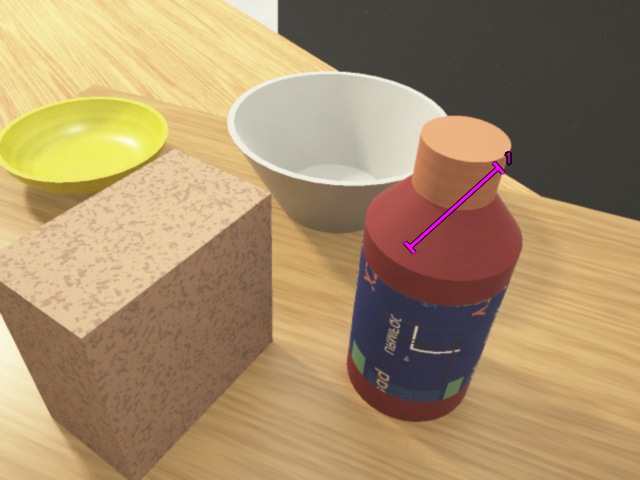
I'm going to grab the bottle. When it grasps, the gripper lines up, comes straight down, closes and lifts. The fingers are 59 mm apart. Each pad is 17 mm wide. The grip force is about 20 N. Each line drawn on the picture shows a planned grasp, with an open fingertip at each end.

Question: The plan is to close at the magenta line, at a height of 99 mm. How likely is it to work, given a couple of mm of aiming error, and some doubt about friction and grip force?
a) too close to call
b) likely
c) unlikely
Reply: b

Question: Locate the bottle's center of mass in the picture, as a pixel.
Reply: (426, 290)
